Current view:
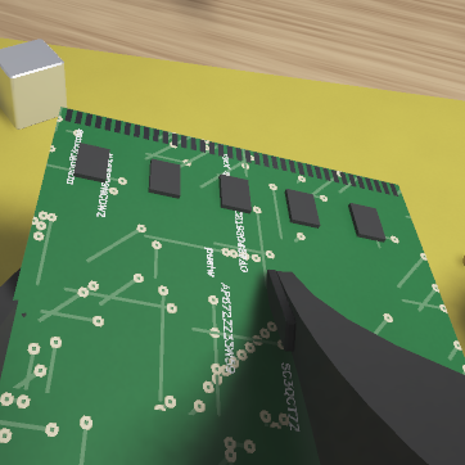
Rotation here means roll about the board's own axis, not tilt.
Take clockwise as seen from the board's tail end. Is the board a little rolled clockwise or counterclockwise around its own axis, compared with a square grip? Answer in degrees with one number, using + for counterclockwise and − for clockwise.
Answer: -15

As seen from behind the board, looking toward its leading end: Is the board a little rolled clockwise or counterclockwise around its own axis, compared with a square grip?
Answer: Clockwise
